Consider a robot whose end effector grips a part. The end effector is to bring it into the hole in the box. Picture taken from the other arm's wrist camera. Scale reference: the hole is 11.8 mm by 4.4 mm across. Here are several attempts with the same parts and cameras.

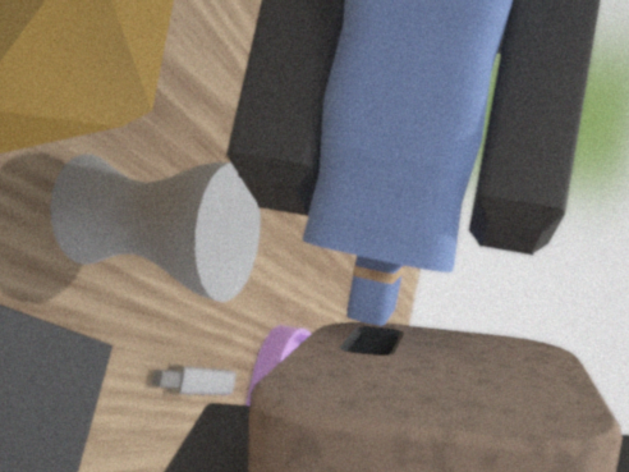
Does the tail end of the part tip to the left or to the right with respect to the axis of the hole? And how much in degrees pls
7° right

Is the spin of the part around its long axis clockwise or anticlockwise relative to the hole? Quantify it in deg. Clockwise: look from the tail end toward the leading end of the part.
0°

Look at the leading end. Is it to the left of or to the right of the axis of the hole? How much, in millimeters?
0.4 mm left

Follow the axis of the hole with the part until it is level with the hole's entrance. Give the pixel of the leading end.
[369, 336]

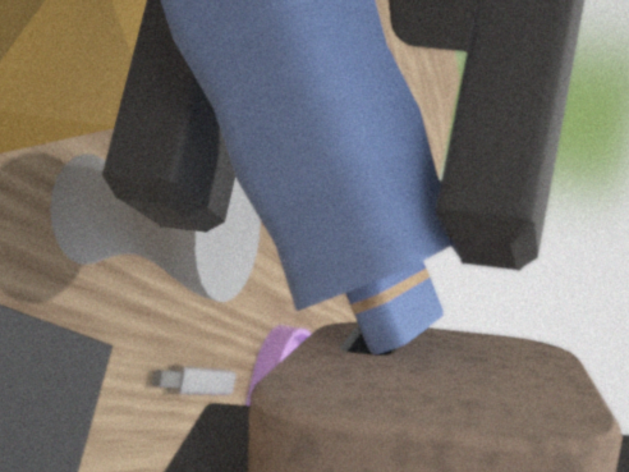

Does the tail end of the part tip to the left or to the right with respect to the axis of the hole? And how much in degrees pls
27° left

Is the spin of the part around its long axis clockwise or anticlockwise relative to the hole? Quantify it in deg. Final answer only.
21° clockwise

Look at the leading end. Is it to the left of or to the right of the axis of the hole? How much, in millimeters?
3.8 mm right

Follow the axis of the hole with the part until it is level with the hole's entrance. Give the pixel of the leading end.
[408, 350]

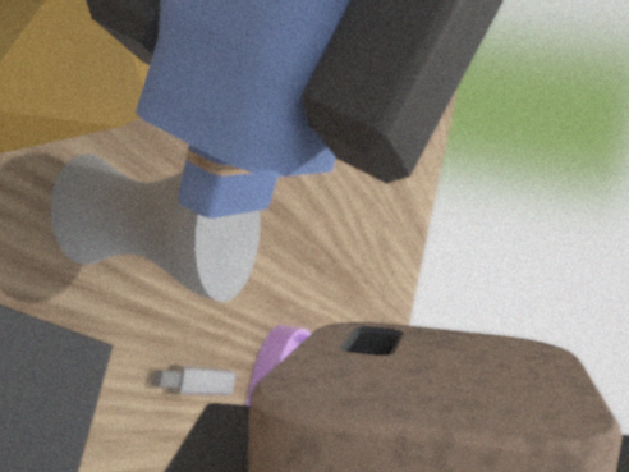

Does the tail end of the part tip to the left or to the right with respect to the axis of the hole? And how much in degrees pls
14° right

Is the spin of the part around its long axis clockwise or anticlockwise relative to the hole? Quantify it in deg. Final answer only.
15° clockwise

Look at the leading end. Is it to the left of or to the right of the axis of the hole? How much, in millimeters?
15.9 mm left

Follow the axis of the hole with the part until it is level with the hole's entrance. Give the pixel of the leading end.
[224, 325]

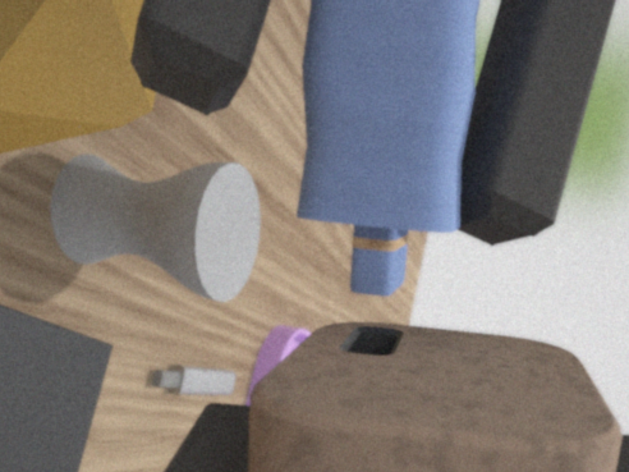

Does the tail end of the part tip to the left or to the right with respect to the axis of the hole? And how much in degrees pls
0°

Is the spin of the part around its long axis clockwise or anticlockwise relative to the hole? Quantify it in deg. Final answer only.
2° clockwise

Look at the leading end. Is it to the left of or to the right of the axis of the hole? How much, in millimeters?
0.1 mm right

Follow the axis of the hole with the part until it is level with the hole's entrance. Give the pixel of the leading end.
[374, 339]

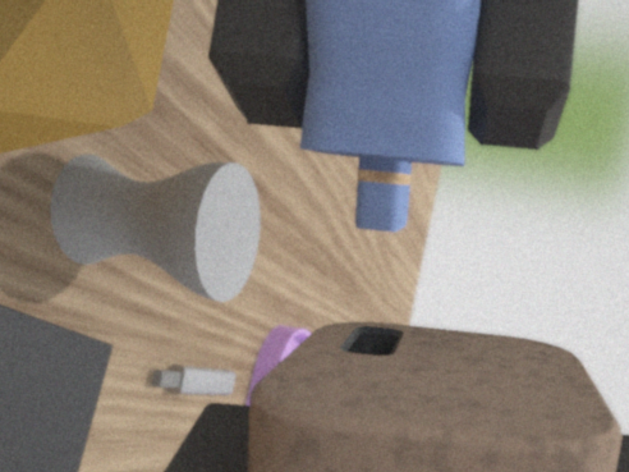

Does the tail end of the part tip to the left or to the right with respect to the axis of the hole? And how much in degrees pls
0°

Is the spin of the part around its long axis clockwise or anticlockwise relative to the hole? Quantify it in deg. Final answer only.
0°

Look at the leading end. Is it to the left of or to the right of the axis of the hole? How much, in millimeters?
0.0 mm

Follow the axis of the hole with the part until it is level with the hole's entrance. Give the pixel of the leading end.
[373, 339]

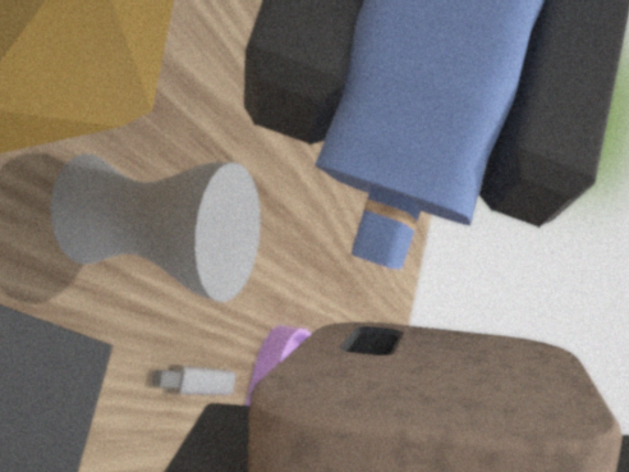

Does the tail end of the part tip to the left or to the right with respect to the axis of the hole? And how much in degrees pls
14° right

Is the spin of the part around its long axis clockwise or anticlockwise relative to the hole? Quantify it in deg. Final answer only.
2° clockwise

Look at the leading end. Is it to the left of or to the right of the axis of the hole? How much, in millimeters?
0.2 mm left

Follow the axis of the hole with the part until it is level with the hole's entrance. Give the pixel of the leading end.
[371, 342]

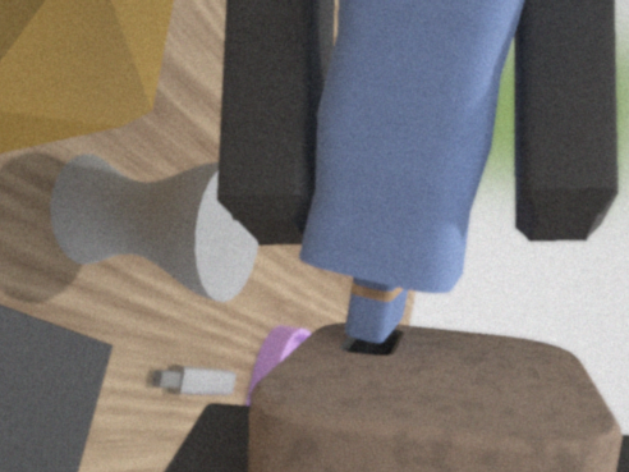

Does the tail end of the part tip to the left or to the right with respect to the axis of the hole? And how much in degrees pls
6° right

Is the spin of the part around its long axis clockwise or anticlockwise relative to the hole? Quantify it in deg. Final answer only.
5° clockwise

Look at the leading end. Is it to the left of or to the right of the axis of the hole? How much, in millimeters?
0.0 mm

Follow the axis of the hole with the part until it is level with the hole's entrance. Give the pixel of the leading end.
[373, 339]

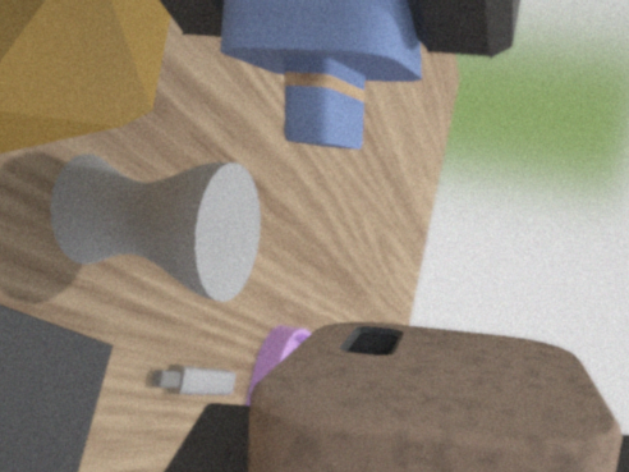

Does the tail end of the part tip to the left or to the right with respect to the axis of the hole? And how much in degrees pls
1° left

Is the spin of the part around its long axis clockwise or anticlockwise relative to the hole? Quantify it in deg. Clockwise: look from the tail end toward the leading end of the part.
8° clockwise

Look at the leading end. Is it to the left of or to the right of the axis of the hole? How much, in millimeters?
6.0 mm left

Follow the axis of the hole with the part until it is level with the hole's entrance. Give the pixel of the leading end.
[315, 344]
